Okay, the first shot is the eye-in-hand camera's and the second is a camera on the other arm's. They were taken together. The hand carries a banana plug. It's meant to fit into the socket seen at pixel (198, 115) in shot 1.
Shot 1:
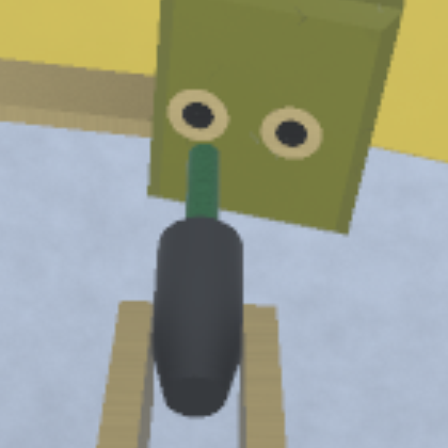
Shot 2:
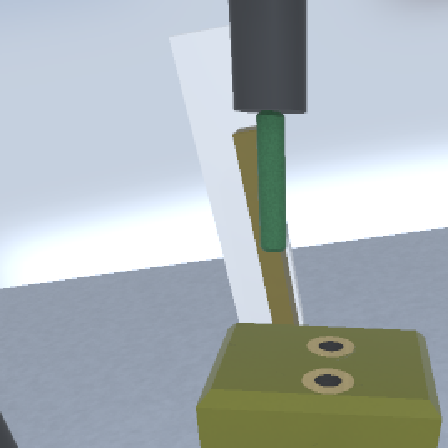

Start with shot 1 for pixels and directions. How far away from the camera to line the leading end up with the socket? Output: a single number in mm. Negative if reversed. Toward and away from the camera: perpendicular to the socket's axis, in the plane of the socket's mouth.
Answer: 9.5
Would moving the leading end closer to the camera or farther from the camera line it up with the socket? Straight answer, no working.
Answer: Farther
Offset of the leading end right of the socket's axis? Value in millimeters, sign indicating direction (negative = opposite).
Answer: 2.3
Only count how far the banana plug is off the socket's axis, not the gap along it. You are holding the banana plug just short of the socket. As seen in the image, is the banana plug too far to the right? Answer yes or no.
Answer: Yes
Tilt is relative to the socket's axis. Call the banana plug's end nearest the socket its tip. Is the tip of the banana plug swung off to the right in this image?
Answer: No.
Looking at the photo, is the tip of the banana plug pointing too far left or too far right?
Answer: It's pointing too far left.
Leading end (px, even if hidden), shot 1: (204, 153)
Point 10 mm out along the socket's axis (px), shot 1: (184, 158)
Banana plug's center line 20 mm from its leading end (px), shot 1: (200, 261)
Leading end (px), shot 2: (273, 251)
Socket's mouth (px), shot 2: (328, 380)
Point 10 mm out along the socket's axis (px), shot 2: (330, 323)
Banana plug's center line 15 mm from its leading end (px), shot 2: (270, 136)
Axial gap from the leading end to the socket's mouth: 19.4 mm
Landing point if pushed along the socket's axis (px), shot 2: (276, 368)
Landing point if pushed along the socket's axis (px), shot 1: (230, 66)
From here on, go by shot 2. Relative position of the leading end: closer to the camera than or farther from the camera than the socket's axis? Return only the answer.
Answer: Farther
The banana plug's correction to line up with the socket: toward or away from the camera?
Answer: Toward
